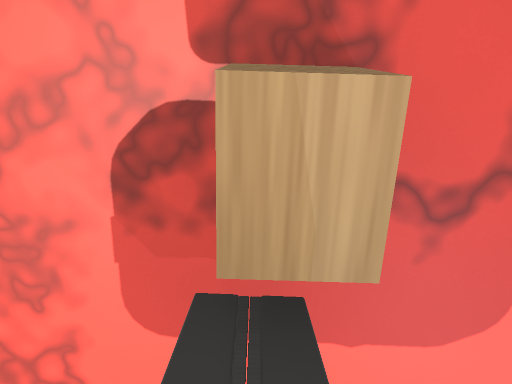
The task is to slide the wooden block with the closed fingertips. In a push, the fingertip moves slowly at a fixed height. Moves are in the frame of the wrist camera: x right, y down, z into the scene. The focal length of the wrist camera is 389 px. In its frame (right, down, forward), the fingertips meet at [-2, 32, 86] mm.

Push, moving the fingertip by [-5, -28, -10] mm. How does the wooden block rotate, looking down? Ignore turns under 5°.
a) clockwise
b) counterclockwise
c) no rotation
a

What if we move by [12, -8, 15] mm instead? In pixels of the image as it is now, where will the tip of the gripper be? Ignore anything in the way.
[296, 284]

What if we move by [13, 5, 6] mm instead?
[305, 346]
